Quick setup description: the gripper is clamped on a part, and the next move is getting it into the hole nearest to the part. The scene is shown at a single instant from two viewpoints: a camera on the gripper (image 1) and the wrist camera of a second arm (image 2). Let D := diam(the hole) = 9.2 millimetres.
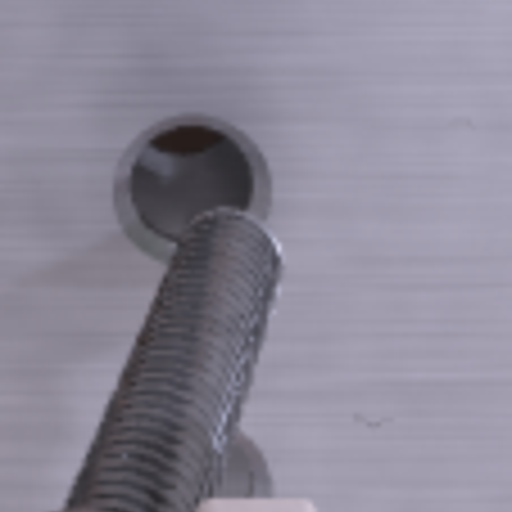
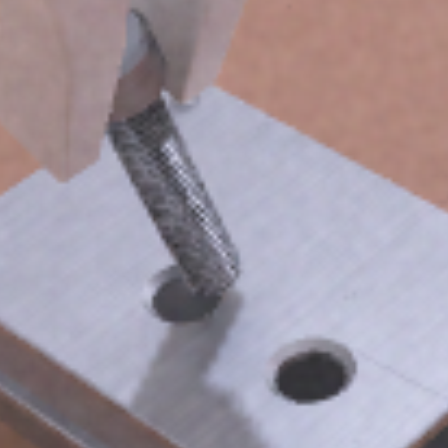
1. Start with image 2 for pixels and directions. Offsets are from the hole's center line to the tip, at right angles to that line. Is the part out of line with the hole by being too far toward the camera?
Yes
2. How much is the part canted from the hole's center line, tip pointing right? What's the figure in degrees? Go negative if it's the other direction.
11.0
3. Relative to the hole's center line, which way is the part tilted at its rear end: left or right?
Left
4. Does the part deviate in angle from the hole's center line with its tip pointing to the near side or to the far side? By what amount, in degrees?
9.8° to the far side
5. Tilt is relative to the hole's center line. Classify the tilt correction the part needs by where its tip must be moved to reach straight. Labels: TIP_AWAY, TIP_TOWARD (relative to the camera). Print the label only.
TIP_TOWARD
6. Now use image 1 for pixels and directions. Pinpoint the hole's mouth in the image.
(192, 192)
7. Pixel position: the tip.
(231, 257)
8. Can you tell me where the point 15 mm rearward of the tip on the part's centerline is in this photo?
(189, 371)
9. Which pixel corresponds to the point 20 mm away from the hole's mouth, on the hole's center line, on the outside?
(209, 335)
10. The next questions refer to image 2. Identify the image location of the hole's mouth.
(185, 292)
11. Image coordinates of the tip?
(213, 272)
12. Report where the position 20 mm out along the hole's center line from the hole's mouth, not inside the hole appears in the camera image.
(164, 176)
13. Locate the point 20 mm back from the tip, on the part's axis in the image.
(166, 180)
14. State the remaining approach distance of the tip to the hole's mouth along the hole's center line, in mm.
3.6 mm
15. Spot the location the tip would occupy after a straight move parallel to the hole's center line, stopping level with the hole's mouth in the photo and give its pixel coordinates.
(216, 292)
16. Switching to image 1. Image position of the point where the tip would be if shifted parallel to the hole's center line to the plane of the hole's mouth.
(228, 233)
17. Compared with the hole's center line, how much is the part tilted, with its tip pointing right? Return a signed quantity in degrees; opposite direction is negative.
14.7
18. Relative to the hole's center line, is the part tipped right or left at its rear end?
Left
